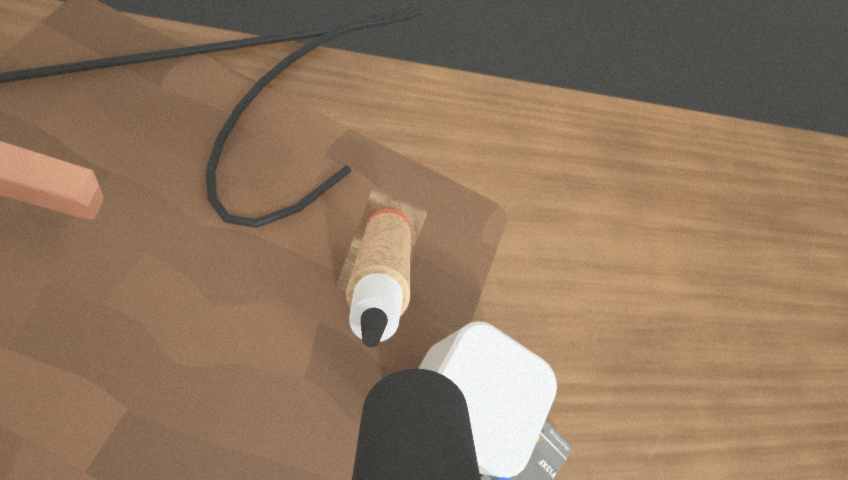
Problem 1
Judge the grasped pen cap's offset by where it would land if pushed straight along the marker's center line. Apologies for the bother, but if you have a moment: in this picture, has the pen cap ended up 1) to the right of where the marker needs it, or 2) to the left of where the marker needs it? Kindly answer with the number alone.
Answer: 1
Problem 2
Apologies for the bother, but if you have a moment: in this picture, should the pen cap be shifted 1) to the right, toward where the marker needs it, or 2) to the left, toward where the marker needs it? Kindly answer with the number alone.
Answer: 2
